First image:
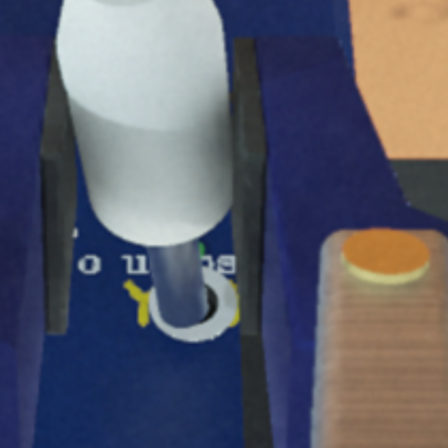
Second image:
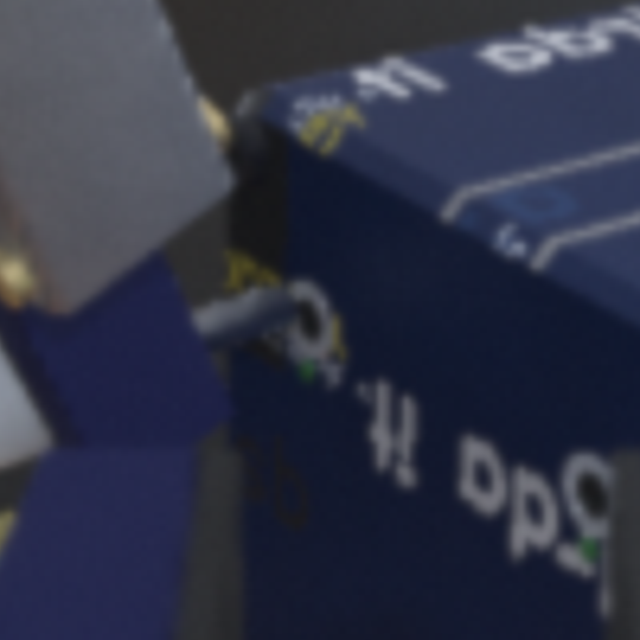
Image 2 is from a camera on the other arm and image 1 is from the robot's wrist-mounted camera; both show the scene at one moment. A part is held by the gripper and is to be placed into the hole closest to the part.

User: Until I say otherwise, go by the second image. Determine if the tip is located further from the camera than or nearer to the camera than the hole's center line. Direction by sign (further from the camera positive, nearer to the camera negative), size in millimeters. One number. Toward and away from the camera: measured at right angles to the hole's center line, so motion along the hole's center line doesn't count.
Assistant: -2.0

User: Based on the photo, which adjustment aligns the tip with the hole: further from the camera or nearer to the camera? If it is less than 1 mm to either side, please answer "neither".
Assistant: further

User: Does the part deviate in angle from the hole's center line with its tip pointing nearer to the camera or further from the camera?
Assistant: further

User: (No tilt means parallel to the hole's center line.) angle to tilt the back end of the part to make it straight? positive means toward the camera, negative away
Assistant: -5°

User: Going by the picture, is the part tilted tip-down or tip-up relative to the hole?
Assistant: tip-up

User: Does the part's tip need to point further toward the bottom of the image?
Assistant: Yes
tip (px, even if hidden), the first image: [183, 311]
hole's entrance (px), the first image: [192, 302]
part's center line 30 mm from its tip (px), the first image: [146, 79]
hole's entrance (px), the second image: [309, 320]
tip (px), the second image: [287, 304]
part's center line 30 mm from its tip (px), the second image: [12, 394]
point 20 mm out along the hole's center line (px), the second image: [120, 372]
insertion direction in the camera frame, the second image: [0.81, -0.26, 0.53]
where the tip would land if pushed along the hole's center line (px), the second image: [315, 297]
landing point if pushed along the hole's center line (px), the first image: [183, 330]
